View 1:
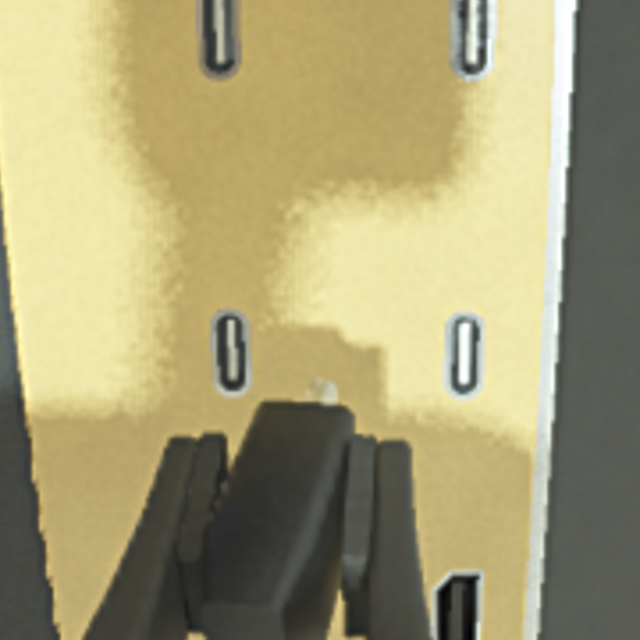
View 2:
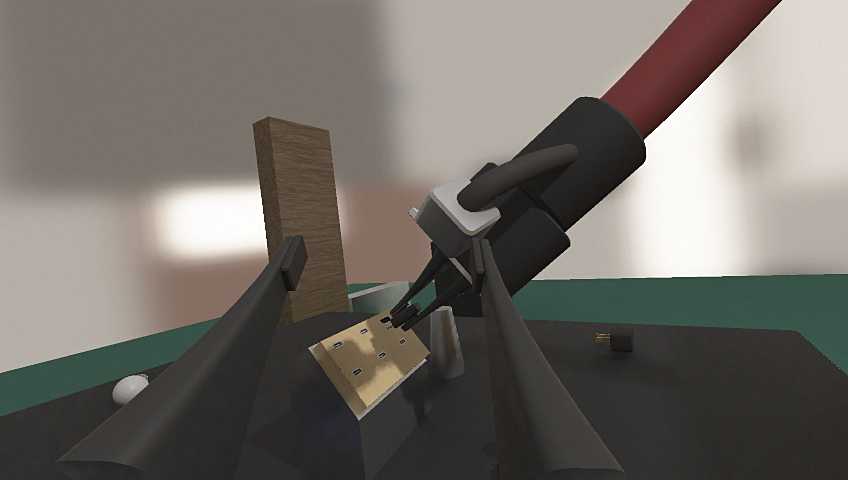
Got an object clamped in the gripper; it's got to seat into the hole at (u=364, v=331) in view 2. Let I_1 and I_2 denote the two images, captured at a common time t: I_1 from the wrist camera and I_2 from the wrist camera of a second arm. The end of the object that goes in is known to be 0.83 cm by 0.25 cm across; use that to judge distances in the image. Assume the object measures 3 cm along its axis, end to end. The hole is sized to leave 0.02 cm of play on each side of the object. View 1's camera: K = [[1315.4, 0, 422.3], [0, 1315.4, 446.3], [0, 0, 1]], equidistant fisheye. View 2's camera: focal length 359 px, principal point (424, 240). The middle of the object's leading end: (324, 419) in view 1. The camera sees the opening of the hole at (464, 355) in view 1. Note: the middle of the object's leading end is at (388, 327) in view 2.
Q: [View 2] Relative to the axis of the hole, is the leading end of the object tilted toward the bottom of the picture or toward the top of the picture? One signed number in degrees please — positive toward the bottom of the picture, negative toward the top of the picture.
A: -7

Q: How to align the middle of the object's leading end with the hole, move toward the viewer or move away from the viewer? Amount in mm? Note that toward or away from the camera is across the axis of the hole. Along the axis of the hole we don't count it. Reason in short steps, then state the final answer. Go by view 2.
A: View 2: leading end at (388, 327), hole at (364, 331)
View 1: leading end at (324, 419), hole at (464, 355)
Let g be the gap along the axis, d the offset away from view 2's camera, and s the offset downward in view 2
s ≈ 11.8 mm
In view 2 it looks 15.0 mm out along the axis: 0.8 g + 0.6 d - 0.01 s = 15.0
In view 1 it looks 4.7 mm out along the axis: 0.39 g + 0.92 d + 0.09 s = 4.7
Solving: g = 23.4 mm, d = -5.9 mm
Answer: 5.9 mm away

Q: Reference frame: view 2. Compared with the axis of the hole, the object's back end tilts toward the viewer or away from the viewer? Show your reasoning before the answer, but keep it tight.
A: Leading end at (388, 327)
30 mm back along its center line: (417, 306)
If it were straight, that would be at (413, 303)
The difference has a component of 1.6 px away from the viewer
At about 0.65 px/mm, that's 1.6 / 0.65 = 2.5 mm
Its back end leans asin(2.5 / 30) = 5° that way, so its leading end points toward the viewer
Answer: Away
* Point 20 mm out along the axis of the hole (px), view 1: (469, 442)
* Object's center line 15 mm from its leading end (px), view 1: (289, 520)
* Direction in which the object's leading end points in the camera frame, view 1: [0.12, -0.54, 0.84]
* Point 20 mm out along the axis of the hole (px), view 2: (378, 316)
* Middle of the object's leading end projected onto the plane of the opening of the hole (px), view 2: (370, 345)
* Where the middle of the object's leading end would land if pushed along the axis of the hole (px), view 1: (340, 319)
